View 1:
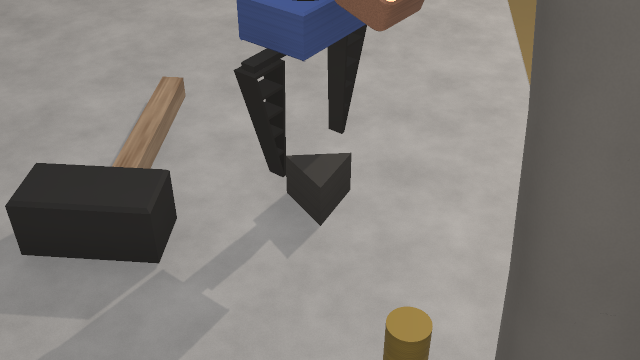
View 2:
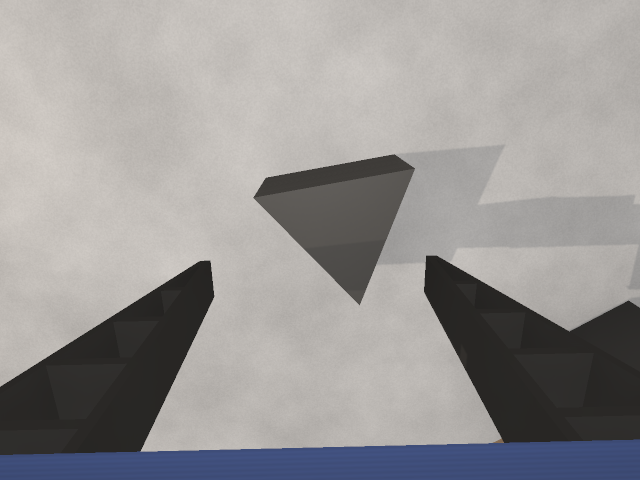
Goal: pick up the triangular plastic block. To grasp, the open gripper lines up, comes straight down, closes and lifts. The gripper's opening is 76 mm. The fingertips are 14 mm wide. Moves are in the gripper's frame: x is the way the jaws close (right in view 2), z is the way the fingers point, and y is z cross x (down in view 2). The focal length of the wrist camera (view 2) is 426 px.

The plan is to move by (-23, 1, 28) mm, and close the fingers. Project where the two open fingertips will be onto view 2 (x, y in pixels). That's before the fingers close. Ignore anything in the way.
(171, 255) and (352, 251)

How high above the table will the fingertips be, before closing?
13 mm

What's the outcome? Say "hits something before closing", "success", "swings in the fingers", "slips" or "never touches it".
hits something before closing

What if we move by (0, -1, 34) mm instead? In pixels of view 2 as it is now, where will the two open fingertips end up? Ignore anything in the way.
(230, 244) and (405, 240)

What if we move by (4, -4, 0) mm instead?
(223, 267) and (438, 262)

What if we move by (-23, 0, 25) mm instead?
(170, 255) and (354, 251)

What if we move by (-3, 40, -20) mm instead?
(202, 409) and (425, 404)

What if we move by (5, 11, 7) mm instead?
(233, 297) and (432, 293)
